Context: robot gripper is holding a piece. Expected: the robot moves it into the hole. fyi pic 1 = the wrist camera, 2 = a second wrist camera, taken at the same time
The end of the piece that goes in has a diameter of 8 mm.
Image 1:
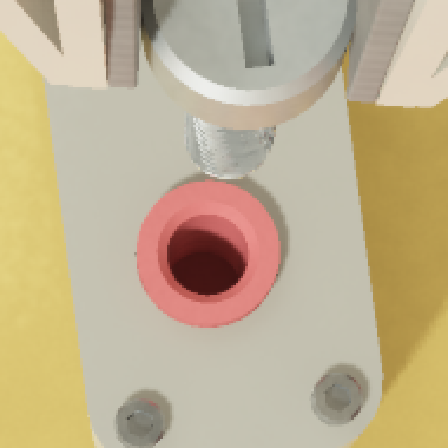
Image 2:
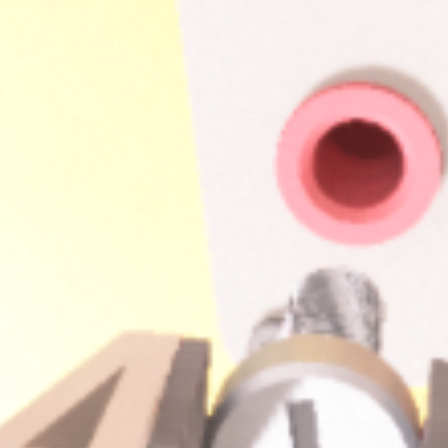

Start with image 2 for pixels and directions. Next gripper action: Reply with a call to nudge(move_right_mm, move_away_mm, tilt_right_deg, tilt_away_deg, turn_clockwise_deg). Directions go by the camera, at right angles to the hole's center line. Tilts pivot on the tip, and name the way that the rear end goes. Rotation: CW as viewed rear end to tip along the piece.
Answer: nudge(-0.3, 0.2, 0, 0, 0)

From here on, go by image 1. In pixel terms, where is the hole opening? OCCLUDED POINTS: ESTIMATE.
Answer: (208, 252)

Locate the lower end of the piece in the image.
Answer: (228, 136)

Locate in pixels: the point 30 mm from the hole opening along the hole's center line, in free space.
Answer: (219, 171)

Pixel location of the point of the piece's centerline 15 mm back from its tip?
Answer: (237, 76)

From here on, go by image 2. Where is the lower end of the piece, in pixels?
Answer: (336, 311)

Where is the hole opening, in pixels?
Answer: (357, 167)

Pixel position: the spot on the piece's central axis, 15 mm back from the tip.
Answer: (324, 380)

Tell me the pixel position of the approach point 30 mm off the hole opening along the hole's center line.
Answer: (339, 271)

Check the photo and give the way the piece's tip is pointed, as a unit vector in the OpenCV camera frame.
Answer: [0.02, -0.21, 0.98]

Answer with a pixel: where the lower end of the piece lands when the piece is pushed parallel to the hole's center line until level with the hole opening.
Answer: (361, 165)

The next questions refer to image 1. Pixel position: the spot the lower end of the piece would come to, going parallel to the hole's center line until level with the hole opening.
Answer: (211, 250)
